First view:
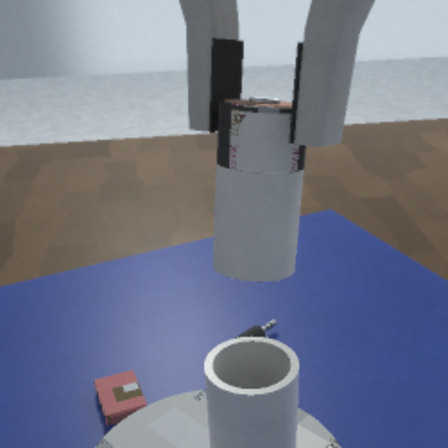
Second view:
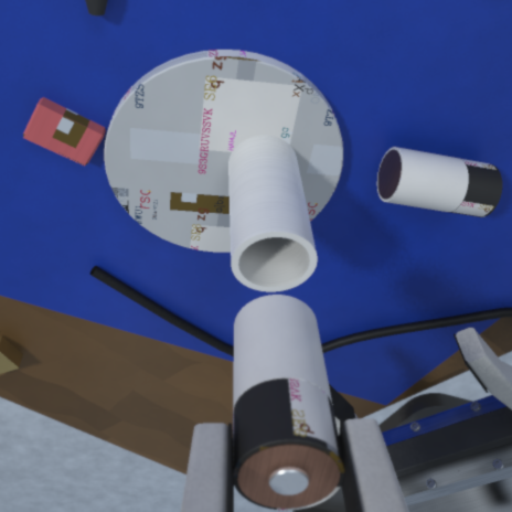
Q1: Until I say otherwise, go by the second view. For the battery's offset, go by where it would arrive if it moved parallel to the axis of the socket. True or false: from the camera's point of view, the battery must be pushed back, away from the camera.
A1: True
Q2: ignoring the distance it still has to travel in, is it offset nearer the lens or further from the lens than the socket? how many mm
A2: nearer the lens, 6.3 mm
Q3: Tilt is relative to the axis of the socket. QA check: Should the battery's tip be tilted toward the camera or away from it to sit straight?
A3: The tip should be tilted 11° toward the camera.
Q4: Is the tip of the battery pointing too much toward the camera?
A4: No
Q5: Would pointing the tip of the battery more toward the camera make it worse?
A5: No
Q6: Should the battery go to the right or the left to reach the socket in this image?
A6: The right
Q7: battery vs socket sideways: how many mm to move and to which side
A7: 2.0 mm, right
